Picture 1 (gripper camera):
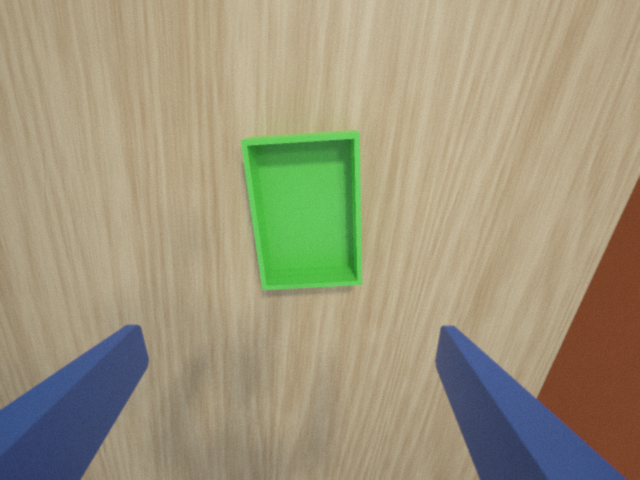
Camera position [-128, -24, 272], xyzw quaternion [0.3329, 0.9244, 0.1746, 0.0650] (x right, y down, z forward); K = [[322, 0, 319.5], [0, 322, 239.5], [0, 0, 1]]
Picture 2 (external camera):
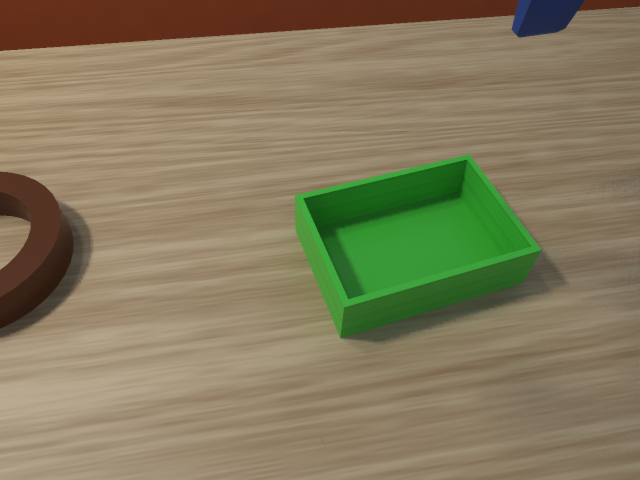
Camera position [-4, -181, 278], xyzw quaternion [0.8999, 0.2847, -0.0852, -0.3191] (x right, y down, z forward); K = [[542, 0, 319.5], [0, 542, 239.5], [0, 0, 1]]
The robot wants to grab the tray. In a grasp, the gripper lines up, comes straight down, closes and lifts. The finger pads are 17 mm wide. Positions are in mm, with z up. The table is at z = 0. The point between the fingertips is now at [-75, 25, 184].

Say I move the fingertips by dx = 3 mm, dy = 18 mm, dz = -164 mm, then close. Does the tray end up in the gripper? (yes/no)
no
